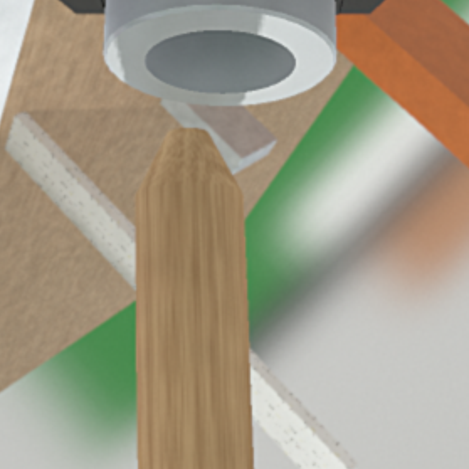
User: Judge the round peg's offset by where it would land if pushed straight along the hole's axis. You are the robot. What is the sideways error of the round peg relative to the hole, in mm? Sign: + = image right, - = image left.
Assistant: -4.2 mm
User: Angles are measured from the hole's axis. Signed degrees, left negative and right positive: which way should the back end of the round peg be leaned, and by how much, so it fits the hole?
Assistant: -2.4°
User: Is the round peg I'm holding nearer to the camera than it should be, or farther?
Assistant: It's farther than it should be.
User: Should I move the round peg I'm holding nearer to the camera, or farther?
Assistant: I should move it nearer.
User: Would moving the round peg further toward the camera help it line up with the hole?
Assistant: Yes
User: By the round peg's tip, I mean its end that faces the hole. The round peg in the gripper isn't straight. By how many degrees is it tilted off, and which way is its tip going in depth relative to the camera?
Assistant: 1.9°, tip toward the camera
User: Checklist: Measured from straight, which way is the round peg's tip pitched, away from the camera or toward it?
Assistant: The tip is pitched 1.9° toward the camera.
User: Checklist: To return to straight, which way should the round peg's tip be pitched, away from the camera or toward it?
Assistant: The tip should be pitched 1.9° away from the camera.
